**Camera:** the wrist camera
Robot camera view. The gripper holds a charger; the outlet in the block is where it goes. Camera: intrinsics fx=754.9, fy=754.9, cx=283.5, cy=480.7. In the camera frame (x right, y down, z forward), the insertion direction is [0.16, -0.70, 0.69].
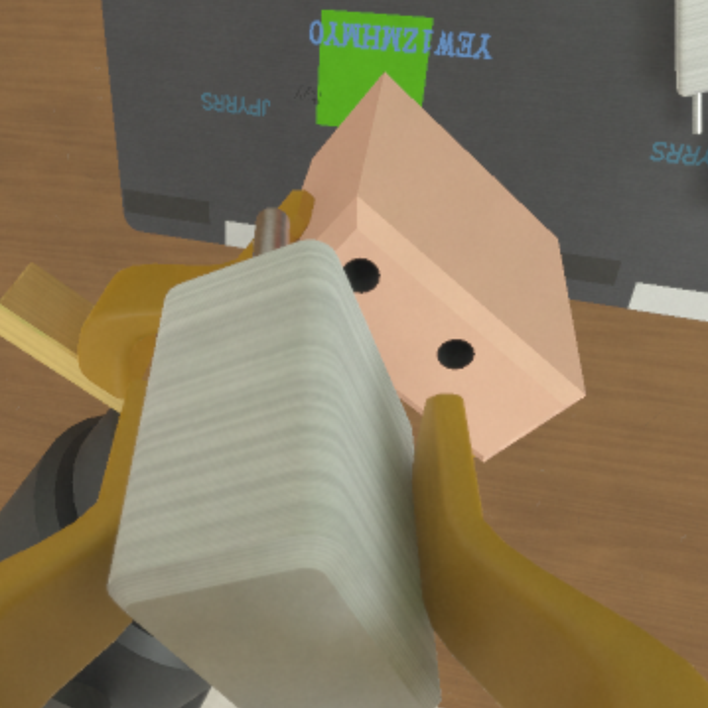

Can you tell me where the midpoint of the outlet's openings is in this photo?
[409, 316]

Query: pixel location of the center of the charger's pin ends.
[300, 277]

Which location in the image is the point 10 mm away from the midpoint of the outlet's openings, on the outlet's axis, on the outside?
[405, 357]

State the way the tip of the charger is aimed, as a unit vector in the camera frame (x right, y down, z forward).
[0.03, -0.78, 0.63]

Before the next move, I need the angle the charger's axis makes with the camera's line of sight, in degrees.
36

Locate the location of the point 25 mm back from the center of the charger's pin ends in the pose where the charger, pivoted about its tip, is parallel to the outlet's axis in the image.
[268, 389]

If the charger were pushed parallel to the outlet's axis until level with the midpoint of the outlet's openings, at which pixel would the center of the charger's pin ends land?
[303, 266]

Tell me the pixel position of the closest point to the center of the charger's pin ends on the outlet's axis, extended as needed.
[408, 328]

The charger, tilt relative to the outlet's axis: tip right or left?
left

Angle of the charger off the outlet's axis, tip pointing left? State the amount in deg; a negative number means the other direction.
8

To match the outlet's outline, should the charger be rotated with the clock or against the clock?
against

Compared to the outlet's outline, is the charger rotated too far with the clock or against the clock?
with

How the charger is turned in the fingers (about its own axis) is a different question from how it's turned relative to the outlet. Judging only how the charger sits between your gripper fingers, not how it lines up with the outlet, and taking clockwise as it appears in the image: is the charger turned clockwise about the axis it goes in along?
No

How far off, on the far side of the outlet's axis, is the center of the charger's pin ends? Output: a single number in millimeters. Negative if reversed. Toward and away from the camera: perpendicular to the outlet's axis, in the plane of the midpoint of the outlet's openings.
-5.0

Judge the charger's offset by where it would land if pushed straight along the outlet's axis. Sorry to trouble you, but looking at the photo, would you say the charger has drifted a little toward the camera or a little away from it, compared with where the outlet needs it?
toward

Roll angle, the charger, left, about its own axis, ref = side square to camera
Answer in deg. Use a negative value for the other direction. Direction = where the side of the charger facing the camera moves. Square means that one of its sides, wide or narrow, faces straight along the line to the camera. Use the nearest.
23

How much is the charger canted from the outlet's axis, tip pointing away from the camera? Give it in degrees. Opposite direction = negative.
-5

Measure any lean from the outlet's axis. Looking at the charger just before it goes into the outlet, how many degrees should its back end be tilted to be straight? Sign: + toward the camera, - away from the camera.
+5°

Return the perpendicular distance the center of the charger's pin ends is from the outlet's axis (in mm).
16.9

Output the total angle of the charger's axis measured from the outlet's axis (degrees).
10
